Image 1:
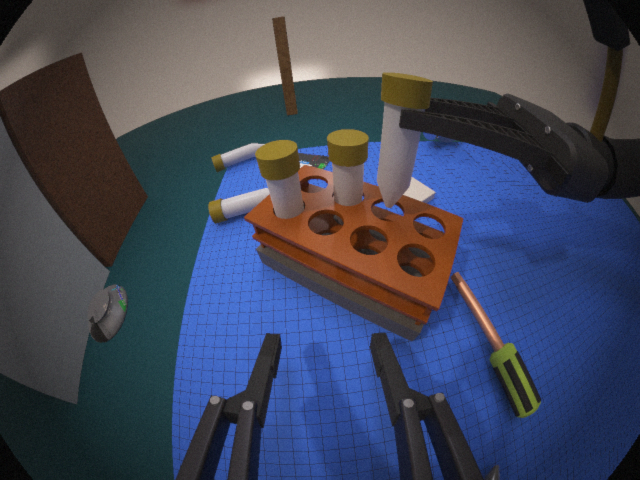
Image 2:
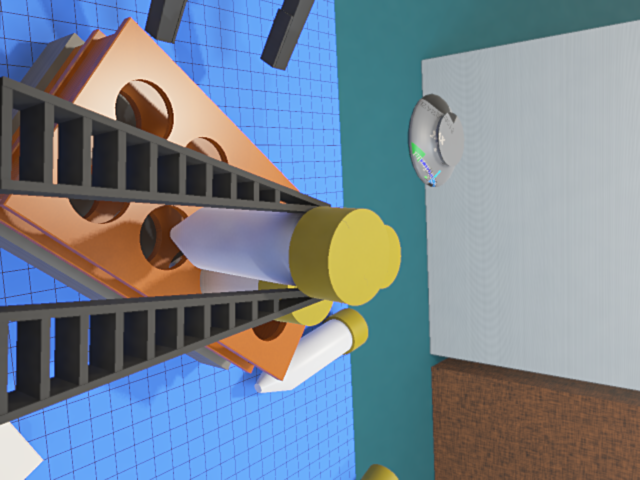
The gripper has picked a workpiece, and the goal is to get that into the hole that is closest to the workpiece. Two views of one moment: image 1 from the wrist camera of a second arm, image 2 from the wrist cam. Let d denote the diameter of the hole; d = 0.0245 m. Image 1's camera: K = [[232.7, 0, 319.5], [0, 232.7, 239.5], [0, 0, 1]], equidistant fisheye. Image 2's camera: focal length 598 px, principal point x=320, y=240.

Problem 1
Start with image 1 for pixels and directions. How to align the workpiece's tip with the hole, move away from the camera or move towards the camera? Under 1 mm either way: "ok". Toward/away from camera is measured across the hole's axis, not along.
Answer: away
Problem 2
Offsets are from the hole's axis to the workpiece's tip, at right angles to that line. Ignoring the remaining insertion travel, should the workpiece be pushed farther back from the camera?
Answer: Yes.
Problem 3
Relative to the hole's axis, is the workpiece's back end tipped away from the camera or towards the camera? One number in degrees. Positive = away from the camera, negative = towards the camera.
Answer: 3
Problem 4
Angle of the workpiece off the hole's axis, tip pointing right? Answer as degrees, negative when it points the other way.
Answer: -1
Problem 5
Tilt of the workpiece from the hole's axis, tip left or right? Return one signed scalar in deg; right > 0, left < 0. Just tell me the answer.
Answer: -1
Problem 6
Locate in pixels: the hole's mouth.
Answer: x=387, y=209
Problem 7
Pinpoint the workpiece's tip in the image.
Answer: x=388, y=205
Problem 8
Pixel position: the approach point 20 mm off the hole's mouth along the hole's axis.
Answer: x=391, y=186
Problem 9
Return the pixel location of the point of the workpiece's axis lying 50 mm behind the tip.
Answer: x=400, y=138
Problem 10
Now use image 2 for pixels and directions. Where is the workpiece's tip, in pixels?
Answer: x=176, y=233
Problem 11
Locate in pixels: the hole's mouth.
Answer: x=168, y=237
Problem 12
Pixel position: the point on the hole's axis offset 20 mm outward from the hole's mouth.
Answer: x=202, y=239
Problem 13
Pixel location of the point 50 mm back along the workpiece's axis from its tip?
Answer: x=268, y=245
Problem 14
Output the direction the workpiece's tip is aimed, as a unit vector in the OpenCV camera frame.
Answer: [-0.73, -0.08, 0.67]
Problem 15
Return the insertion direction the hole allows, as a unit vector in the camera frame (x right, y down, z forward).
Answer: [-0.76, -0.03, 0.64]
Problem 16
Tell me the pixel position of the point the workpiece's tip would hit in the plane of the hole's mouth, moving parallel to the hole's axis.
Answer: x=168, y=233
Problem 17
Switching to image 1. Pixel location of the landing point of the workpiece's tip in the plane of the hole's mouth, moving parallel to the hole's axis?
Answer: x=387, y=210
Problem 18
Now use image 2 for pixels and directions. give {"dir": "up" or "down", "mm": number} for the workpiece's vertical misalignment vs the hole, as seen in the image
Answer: {"dir": "up", "mm": 2}
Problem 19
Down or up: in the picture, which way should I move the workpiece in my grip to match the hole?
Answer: down
